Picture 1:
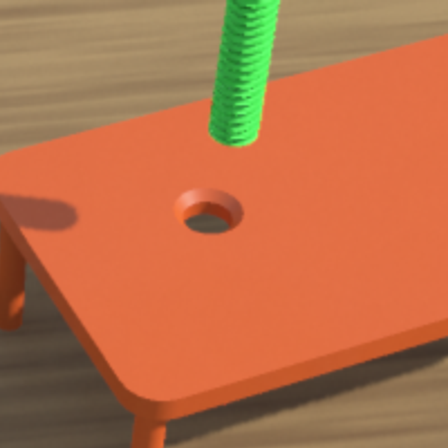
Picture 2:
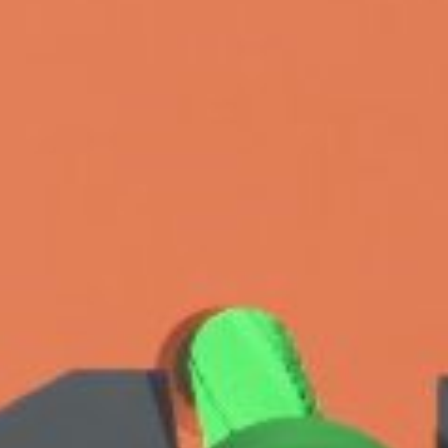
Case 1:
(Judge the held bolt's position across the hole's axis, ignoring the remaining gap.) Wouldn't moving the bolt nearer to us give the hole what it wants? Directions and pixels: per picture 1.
No
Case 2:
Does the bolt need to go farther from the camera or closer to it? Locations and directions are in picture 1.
Farther from the camera, by 5.7 mm.
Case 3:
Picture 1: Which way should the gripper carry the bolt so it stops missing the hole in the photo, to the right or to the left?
It should carry it to the left.
